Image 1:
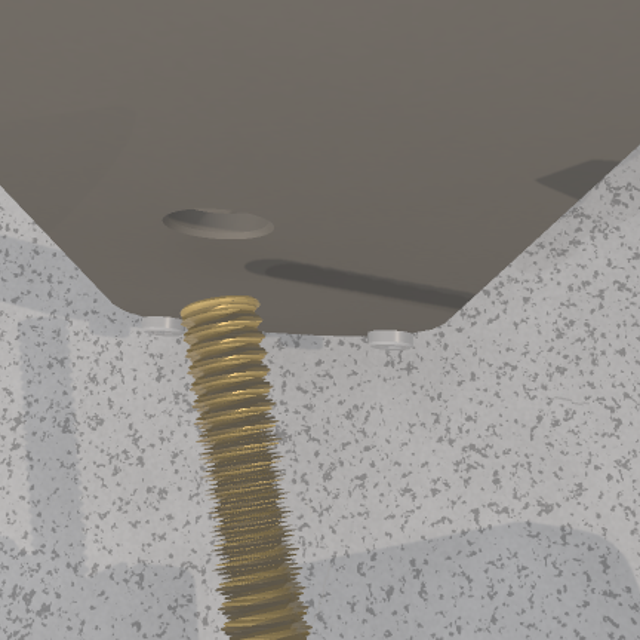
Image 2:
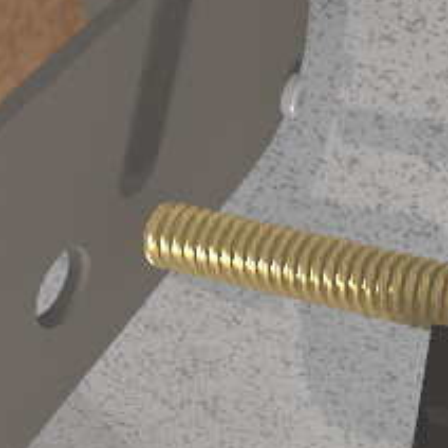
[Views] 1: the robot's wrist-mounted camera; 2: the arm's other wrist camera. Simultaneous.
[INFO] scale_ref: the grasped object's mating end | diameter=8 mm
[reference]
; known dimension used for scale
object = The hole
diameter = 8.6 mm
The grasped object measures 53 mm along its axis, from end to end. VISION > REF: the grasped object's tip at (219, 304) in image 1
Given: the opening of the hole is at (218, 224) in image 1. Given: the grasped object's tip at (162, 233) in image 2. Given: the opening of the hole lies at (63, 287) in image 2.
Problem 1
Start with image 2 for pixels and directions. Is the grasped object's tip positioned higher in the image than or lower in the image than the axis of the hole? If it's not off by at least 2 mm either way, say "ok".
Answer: higher

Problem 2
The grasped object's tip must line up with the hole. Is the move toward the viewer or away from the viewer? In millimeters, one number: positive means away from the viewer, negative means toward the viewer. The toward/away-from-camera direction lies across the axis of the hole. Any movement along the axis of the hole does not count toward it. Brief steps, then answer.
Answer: Image 2: tip at (162, 233), hole at (63, 287)
Image 1: tip at (219, 304), hole at (218, 224)
Let g be the gap along the axis, d the offset away from image 2's camera, and s the offset downward in image 2
s ≈ -9.4 mm
In image 2 it looks 7.4 mm out along the axis: 0.9 g + 0.44 d + 0.02 s = 7.4
In image 1 it looks 0.6 mm across the axis (right is positive): -0.75 d - 0.66 s = 0.6
Solving: g = 4.8 mm, d = 7.5 mm
Answer: -7.5

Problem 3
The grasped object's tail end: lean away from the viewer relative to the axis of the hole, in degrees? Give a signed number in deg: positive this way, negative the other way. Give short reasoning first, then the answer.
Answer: If it were straight, the grasped object would be seen about 67° from end-on
It's seen about 57° from end-on
Its tail end leans 67 - 57 = 10° toward the viewer, so its tip points away from the viewer
Answer: -10
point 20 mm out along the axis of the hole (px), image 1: (201, 469)
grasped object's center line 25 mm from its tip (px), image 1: (259, 584)
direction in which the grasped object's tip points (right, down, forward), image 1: [-0.13, -0.93, 0.33]
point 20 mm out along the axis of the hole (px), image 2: (230, 350)
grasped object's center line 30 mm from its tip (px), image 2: (397, 287)
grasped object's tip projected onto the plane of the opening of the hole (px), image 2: (125, 220)
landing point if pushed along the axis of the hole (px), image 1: (222, 257)
